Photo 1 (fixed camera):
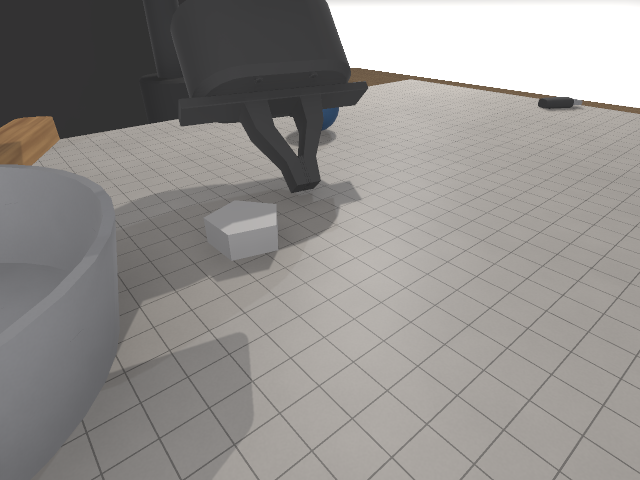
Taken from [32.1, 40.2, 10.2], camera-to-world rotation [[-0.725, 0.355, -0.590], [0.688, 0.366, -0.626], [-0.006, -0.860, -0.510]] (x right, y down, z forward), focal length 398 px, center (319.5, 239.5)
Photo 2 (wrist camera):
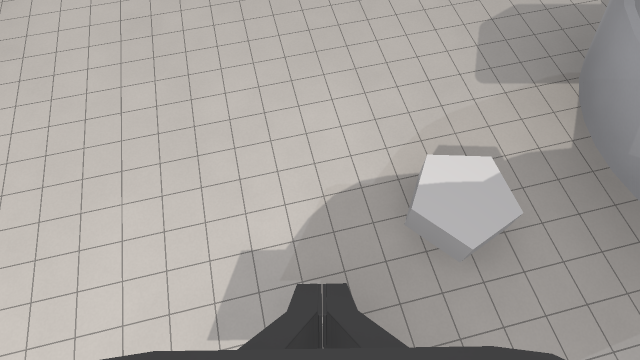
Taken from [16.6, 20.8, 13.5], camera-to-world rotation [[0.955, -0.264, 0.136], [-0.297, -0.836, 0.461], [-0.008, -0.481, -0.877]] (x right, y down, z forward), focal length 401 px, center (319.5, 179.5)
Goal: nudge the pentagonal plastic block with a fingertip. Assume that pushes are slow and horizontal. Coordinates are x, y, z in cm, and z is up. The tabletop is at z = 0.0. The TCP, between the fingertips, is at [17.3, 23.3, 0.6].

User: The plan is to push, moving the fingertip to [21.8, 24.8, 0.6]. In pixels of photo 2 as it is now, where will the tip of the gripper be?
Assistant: [433, 222]

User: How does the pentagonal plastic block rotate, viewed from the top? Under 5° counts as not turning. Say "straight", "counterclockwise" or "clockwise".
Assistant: straight
